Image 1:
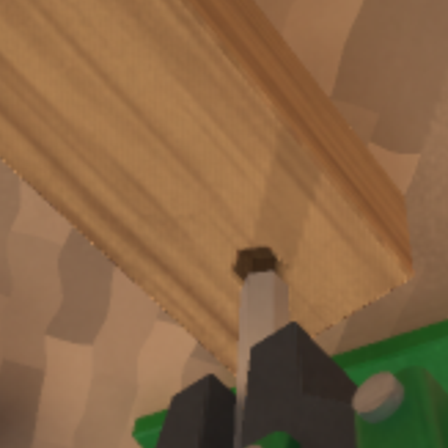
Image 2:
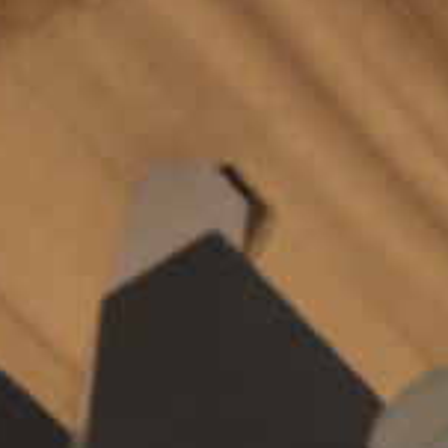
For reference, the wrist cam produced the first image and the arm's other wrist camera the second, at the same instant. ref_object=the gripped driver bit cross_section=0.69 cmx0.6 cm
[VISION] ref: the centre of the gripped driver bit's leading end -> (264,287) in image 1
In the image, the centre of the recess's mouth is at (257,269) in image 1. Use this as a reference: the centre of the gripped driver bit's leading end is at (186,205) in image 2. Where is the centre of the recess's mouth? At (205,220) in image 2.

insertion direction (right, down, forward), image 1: [-0.01, -0.68, 0.74]
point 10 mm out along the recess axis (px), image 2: (198,332)
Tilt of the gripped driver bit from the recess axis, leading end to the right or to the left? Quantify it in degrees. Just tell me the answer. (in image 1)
left, 4°
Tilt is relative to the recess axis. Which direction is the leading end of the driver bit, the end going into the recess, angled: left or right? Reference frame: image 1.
left
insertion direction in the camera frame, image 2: [-0.01, -0.68, 0.74]
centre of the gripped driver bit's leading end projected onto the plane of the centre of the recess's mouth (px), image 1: (265,281)
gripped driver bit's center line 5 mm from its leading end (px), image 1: (264,310)
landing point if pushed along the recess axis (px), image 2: (187,191)
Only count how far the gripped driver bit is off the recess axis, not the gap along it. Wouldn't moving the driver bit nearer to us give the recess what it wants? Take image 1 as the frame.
Yes
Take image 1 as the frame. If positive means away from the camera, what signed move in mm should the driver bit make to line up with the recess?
-2 mm
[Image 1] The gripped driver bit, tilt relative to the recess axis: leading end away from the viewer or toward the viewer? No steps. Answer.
toward
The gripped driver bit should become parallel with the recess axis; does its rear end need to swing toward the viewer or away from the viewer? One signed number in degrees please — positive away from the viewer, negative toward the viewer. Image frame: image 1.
-4
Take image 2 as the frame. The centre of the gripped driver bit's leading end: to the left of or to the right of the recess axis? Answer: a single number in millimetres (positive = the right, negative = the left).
-1
